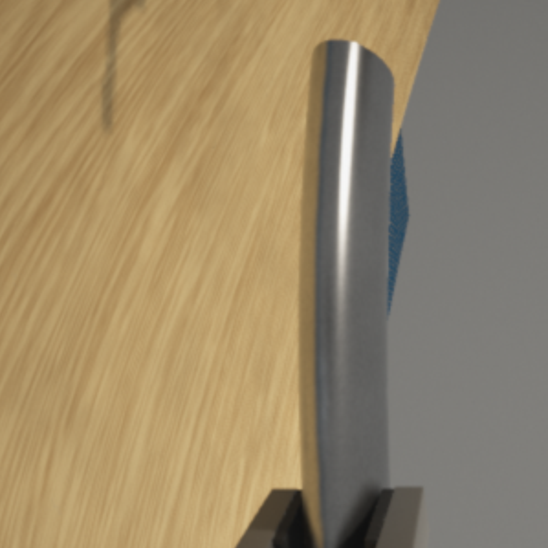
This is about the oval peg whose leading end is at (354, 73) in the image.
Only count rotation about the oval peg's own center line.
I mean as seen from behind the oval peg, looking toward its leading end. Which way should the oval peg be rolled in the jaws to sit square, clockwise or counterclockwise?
Clockwise
